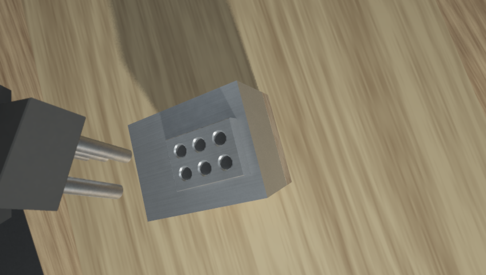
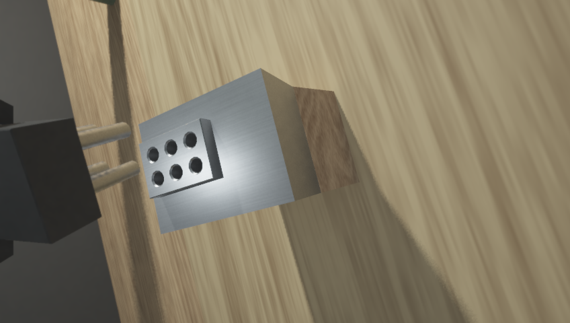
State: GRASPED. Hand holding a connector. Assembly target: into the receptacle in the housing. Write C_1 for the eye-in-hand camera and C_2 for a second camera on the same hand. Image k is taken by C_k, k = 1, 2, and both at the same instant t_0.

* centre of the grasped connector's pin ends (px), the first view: (101, 172)
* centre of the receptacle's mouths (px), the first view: (201, 156)
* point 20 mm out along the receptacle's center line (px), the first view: (176, 159)
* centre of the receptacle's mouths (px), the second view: (173, 160)
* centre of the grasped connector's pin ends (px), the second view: (99, 150)
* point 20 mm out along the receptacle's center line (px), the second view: (137, 159)
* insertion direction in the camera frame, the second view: [0.41, 0.00, 0.91]
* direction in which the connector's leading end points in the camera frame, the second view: [0.29, -0.29, 0.91]
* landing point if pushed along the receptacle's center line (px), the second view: (195, 153)
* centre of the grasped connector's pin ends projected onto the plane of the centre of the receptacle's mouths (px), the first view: (180, 161)
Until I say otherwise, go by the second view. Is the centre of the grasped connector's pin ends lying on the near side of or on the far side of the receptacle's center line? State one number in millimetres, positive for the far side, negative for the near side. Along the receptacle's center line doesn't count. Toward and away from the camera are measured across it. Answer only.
-12.8
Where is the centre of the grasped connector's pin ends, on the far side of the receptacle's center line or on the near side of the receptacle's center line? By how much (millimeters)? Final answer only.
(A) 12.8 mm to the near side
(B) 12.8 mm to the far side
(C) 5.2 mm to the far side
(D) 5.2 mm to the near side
A
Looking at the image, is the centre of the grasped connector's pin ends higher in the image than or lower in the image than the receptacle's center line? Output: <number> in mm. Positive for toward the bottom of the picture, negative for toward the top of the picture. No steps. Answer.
-3.2
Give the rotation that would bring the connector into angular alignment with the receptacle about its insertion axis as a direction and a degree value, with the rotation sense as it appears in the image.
anticlockwise 16 deg
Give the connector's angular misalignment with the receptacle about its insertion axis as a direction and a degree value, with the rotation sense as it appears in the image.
clockwise 16 deg
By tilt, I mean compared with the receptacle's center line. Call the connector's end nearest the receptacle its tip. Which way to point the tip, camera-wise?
Toward the camera.
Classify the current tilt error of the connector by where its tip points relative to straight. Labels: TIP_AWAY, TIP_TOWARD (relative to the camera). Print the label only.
TIP_AWAY
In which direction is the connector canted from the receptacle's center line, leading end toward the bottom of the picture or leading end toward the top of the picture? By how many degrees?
up, 17°
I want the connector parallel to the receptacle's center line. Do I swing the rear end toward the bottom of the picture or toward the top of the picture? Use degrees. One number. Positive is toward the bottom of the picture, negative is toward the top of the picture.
-17
